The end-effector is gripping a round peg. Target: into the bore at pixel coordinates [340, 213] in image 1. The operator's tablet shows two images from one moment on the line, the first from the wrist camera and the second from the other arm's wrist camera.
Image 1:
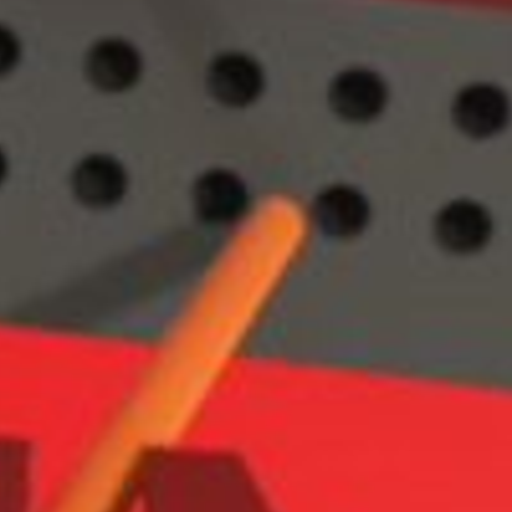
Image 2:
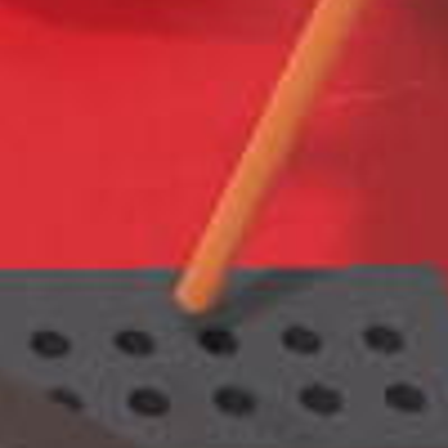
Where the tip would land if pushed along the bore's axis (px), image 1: (272, 197)
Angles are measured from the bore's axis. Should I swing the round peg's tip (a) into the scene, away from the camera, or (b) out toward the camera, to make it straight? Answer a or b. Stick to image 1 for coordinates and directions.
b
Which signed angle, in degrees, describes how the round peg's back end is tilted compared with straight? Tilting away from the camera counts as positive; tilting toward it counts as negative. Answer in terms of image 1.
-3°
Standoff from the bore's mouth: 7 mm
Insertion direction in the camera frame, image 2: [-0.06, 0.68, 0.73]
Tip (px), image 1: (275, 223)
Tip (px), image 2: (194, 299)
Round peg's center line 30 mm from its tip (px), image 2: (304, 78)
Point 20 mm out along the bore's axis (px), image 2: (161, 202)
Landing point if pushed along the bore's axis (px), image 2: (184, 343)
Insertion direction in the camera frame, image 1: [0.09, -0.22, 0.97]
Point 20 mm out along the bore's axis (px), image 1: (357, 298)
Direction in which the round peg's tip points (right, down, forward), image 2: [-0.28, 0.67, 0.68]
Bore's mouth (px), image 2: (135, 341)
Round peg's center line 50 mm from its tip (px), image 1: (116, 466)
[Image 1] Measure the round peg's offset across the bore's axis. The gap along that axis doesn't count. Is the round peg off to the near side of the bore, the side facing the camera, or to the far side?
near
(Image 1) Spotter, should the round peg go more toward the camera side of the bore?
No
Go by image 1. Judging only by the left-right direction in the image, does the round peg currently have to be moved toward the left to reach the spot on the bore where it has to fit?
No
